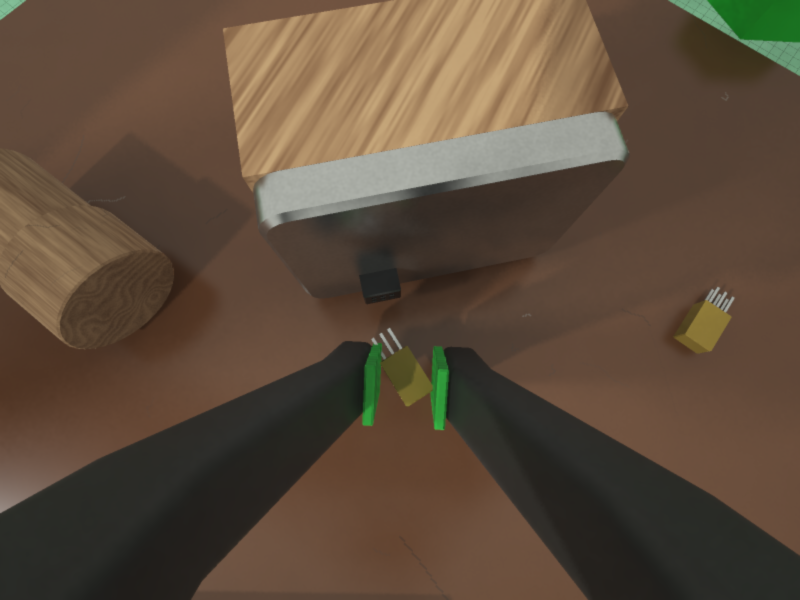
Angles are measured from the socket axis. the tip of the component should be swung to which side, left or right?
right
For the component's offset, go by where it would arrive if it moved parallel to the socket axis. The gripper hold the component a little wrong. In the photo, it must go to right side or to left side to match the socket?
Right side
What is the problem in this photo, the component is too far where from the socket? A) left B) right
A
